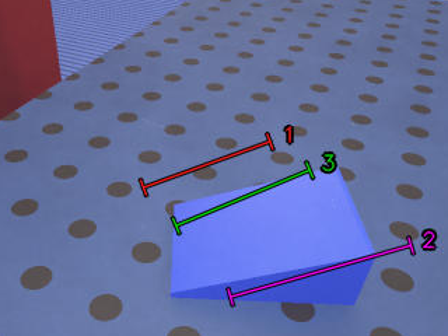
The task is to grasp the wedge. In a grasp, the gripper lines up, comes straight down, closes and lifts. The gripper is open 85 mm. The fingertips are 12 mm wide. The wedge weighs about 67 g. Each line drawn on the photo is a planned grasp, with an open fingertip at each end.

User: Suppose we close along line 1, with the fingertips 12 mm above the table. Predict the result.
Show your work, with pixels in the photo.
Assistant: Open fingertips: [143, 187] and [270, 141]
Way in: clear.
Between the pads: nothing. They close 20 mm to the side of it.
Answer: The fingers miss it, and close on air.
